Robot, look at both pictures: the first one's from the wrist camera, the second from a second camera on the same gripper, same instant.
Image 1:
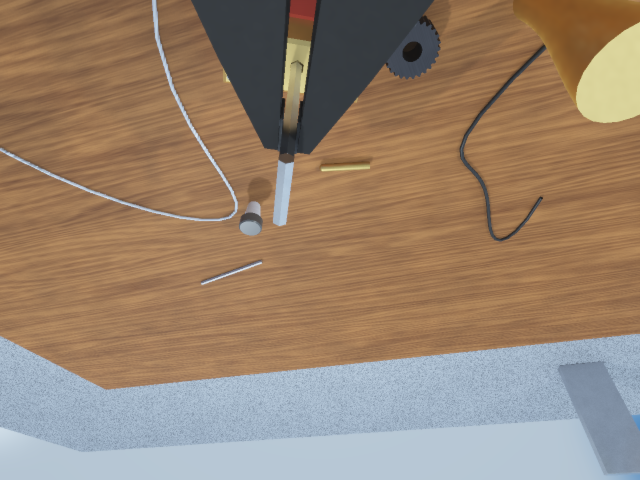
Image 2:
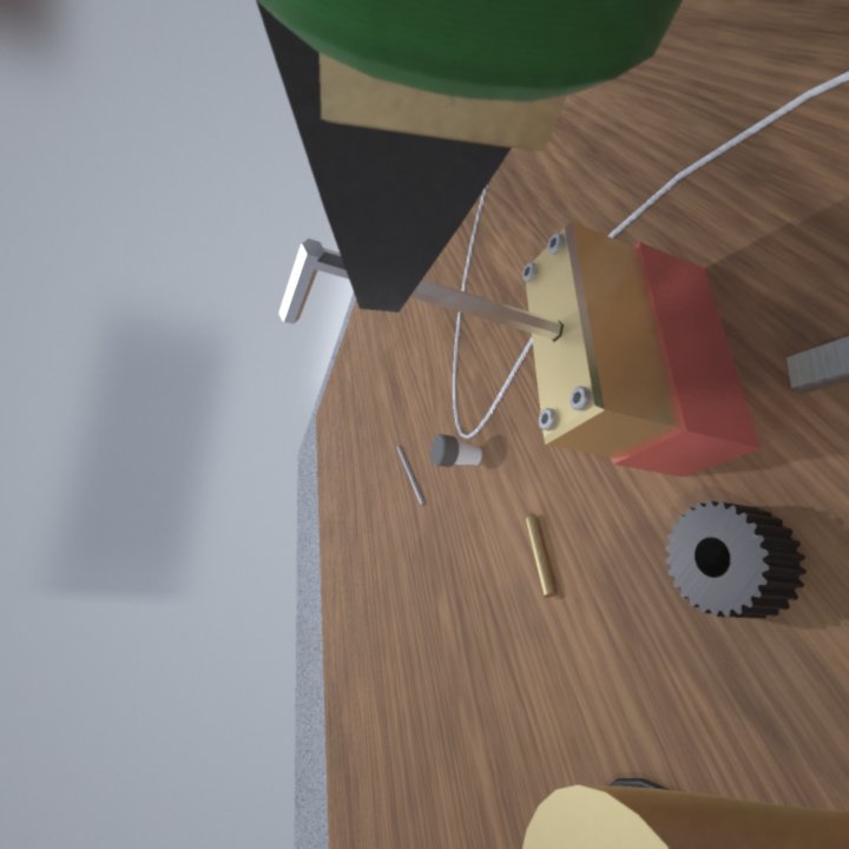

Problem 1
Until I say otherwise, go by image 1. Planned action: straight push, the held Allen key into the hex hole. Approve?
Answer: Yes. It's lined up and straight, so guide it straight in.
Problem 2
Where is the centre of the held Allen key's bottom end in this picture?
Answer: [296, 67]
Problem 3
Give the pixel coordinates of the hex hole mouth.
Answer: [297, 67]
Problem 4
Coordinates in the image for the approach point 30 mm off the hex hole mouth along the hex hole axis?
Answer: [293, 99]
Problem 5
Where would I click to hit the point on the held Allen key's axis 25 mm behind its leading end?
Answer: [293, 93]
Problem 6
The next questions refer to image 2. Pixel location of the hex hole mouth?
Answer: [556, 331]
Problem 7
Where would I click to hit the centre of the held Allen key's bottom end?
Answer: [556, 330]
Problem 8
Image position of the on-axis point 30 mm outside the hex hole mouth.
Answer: [470, 305]
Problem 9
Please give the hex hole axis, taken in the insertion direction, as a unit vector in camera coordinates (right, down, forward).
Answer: [0.91, 0.17, 0.38]
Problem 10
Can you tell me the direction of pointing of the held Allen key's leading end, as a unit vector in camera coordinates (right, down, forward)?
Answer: [0.91, 0.18, 0.38]
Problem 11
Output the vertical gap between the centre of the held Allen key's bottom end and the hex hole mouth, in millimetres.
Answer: 0.2
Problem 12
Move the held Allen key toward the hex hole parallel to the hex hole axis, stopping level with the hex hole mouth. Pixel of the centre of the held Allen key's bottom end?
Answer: [556, 330]
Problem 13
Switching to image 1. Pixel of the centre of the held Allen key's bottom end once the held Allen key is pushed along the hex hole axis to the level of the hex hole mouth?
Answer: [296, 67]
